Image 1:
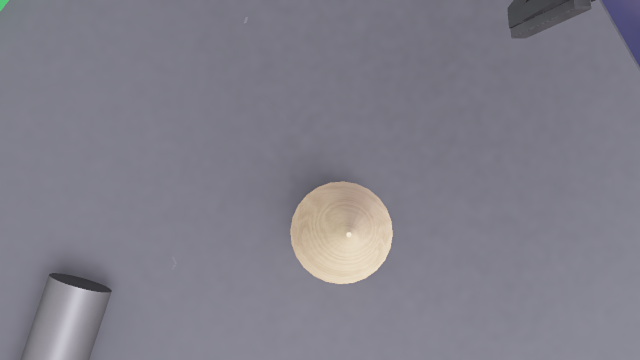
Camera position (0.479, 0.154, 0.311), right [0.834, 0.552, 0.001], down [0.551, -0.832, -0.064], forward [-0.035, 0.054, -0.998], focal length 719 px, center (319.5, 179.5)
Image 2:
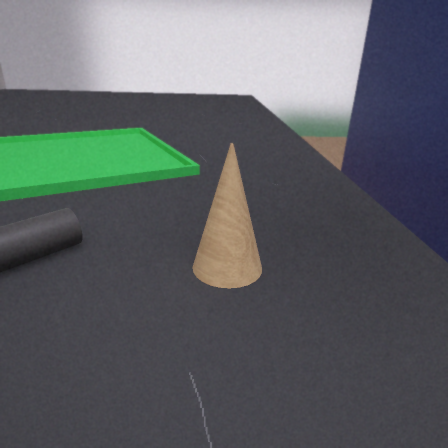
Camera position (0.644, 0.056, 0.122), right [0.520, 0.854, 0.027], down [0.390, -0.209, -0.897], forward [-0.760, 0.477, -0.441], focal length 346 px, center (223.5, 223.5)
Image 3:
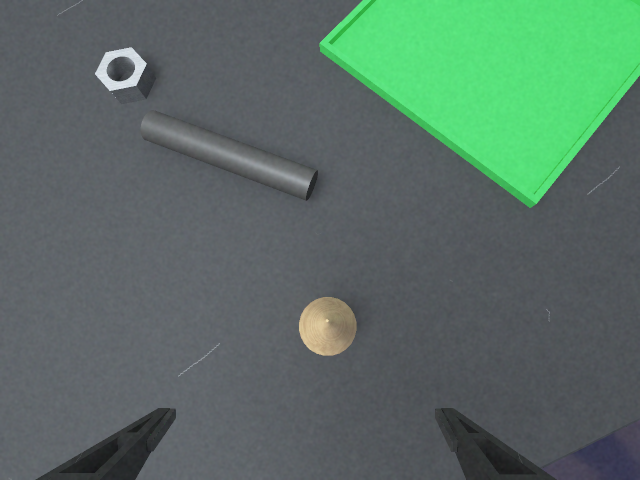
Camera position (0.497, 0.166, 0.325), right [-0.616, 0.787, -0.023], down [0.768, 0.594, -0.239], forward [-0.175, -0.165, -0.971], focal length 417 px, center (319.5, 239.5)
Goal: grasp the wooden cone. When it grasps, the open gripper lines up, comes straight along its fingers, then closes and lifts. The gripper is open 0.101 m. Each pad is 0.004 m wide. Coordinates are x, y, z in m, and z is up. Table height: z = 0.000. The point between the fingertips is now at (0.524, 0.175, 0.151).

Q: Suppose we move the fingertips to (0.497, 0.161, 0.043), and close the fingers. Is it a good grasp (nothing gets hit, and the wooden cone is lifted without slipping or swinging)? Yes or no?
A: No
